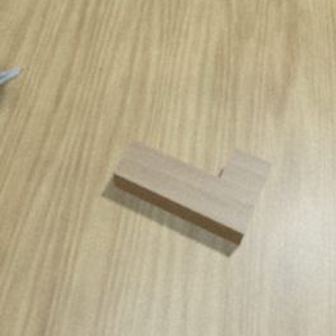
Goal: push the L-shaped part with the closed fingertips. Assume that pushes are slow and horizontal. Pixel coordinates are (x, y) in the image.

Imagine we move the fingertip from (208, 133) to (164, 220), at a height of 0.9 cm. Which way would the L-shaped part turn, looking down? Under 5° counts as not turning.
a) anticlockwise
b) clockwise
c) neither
a

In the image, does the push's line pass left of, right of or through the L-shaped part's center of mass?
Left of it

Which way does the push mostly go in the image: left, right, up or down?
down
